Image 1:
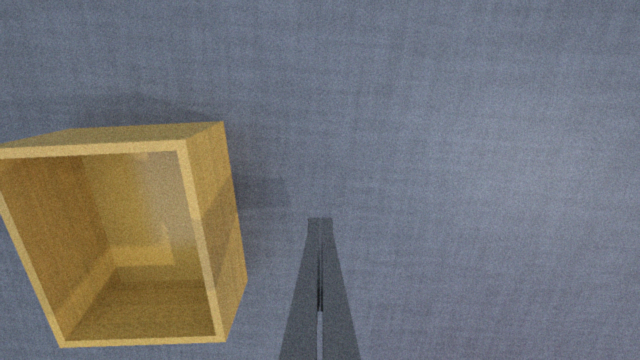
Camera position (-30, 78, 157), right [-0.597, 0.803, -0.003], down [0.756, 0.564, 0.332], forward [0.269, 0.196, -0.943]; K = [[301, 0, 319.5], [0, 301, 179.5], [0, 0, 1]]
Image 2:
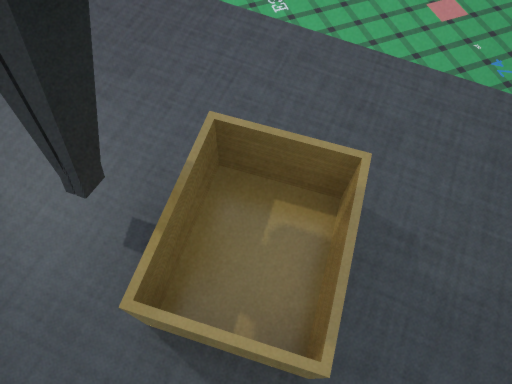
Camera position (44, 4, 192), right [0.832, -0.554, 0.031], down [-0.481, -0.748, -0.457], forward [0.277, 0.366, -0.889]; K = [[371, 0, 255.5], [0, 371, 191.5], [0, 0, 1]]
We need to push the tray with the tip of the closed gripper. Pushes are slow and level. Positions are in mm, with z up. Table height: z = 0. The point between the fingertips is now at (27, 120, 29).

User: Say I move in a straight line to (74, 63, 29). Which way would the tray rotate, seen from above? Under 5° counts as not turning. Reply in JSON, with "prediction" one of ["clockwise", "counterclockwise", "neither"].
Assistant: {"prediction": "neither"}
